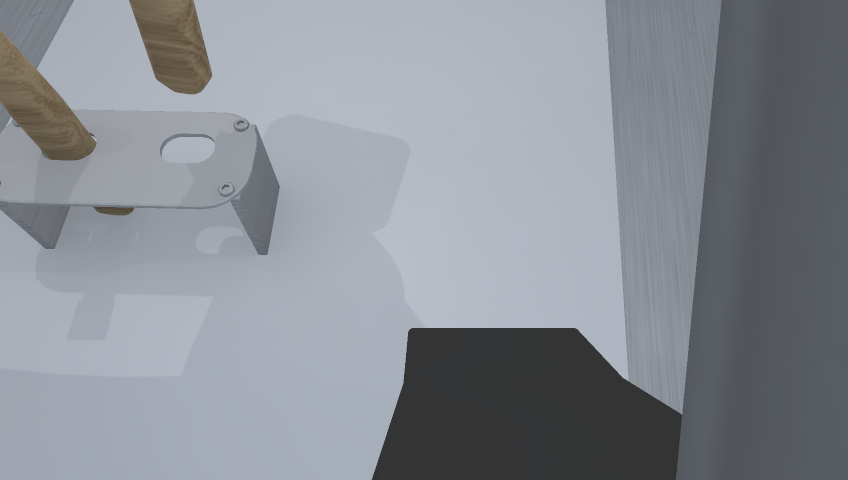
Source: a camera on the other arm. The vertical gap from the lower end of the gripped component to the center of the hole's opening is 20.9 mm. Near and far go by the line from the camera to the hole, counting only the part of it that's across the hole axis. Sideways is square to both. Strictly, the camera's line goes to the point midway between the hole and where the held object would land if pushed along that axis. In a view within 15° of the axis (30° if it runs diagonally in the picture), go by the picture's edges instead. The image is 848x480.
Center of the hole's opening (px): (187, 148)
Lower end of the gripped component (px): (187, 87)
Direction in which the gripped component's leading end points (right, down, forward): [-0.05, 0.62, 0.78]
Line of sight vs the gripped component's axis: 54 deg
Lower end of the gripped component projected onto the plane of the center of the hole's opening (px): (212, 136)
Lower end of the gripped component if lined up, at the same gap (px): (159, 99)

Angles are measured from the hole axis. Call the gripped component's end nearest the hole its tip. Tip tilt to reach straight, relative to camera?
6° away from the camera.

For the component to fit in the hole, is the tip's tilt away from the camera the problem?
No

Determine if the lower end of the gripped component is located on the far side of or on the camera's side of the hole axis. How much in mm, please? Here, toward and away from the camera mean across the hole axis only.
0 mm

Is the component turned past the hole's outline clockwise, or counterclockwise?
clockwise

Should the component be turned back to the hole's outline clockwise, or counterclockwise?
counterclockwise

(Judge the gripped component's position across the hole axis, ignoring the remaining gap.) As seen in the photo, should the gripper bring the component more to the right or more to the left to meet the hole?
It should bring it more to the left.

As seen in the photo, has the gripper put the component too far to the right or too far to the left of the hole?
It has put it too far to the right.

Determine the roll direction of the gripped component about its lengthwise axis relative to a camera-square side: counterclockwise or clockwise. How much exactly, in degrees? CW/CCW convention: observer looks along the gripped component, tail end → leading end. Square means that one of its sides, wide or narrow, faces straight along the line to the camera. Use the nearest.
Clockwise, 32 deg

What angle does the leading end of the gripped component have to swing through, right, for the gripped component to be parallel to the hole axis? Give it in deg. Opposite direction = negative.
+8

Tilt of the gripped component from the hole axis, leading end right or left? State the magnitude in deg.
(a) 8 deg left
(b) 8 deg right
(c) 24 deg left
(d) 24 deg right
a
